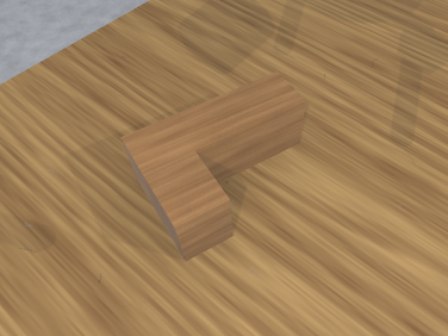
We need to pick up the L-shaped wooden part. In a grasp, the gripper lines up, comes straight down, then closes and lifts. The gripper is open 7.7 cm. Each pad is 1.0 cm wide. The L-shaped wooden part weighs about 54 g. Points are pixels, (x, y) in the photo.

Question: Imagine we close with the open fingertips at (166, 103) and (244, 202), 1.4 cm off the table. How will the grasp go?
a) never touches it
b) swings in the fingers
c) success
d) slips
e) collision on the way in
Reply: c
